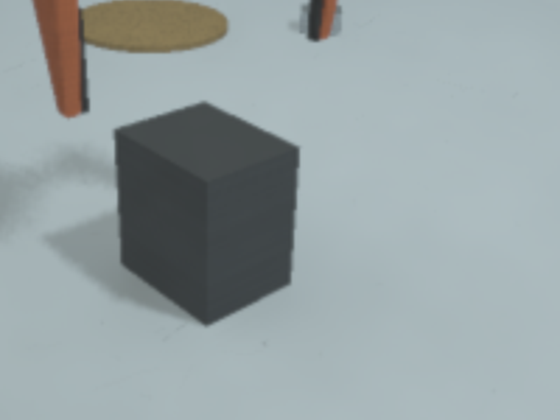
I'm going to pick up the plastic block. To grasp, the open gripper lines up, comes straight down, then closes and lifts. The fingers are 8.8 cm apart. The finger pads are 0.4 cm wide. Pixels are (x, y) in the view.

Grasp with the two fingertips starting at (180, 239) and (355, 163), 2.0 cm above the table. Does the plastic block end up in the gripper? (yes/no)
no
